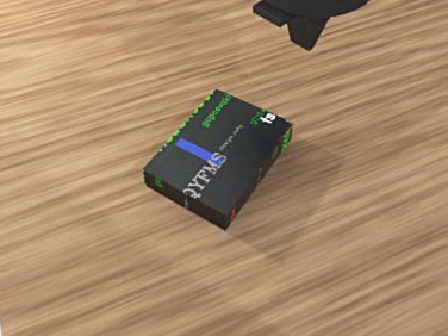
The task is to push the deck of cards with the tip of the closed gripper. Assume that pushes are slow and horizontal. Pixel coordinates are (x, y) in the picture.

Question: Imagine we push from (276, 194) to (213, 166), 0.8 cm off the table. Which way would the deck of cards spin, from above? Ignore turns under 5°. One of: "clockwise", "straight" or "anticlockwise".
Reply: clockwise
